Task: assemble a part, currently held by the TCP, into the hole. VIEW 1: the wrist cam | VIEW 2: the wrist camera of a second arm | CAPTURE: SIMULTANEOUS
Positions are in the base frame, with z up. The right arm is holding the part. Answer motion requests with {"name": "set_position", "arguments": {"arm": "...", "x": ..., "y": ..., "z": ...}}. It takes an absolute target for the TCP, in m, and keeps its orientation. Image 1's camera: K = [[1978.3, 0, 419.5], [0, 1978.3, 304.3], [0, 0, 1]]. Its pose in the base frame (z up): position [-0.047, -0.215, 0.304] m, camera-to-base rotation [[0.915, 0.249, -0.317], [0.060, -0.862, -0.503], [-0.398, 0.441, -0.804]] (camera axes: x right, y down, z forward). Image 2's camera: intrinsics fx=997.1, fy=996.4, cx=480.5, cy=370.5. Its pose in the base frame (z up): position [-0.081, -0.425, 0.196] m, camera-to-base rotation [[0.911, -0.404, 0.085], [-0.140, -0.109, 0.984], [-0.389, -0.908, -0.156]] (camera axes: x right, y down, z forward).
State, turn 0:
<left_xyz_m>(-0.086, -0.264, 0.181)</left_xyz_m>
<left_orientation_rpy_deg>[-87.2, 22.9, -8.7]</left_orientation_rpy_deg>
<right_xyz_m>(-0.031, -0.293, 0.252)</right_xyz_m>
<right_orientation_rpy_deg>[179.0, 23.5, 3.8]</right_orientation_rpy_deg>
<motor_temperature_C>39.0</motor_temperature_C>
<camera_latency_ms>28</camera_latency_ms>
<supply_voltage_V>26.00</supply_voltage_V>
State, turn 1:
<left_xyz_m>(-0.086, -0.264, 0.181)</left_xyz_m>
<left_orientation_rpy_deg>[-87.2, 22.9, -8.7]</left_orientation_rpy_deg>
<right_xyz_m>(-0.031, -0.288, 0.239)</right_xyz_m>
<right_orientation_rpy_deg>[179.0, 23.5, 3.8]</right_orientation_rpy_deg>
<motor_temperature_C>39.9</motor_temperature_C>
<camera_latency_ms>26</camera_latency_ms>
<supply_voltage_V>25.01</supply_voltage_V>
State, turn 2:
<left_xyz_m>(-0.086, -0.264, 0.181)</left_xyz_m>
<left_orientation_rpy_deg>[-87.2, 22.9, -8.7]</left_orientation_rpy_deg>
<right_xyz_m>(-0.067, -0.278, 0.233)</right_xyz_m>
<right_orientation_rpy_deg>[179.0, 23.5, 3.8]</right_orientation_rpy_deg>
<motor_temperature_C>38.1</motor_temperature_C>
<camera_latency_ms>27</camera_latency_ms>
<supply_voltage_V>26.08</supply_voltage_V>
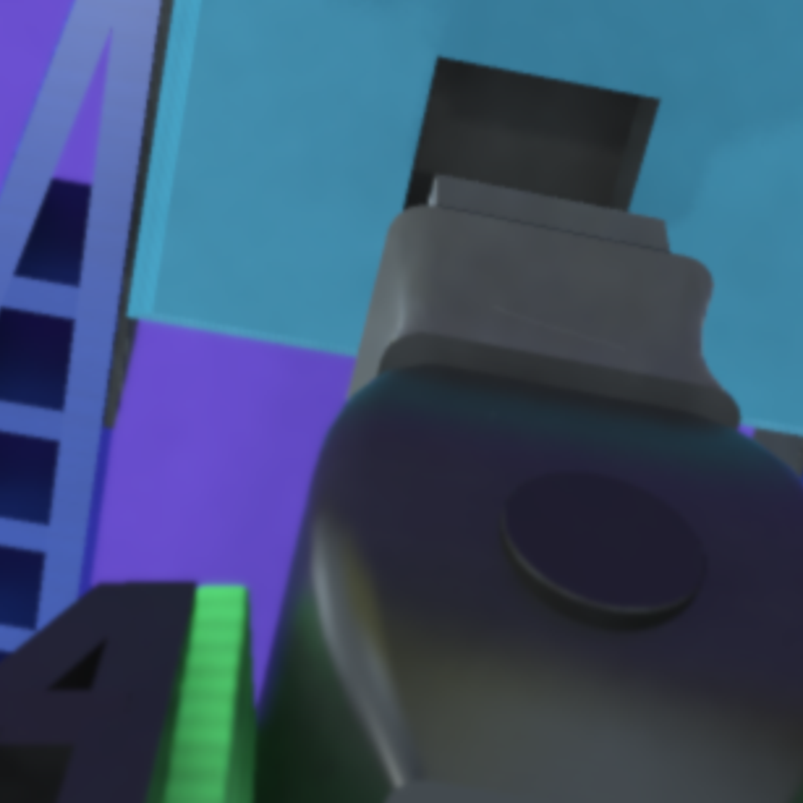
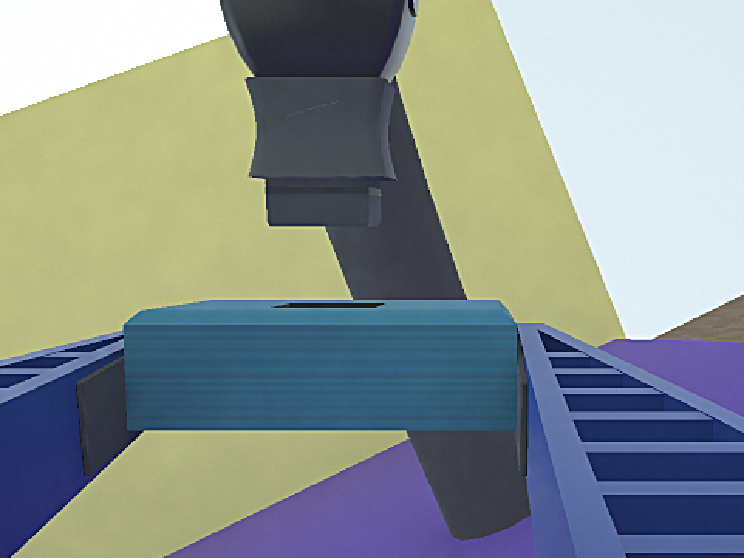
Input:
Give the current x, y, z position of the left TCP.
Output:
(-0.086, -0.264, 0.181)
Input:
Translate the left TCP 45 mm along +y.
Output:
{"name": "set_position", "arguments": {"arm": "left", "x": -0.086, "y": -0.219, "z": 0.181}}
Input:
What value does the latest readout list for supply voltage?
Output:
26.08 V
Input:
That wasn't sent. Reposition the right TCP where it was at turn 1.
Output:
{"name": "set_position", "arguments": {"arm": "right", "x": -0.031, "y": -0.288, "z": 0.239}}
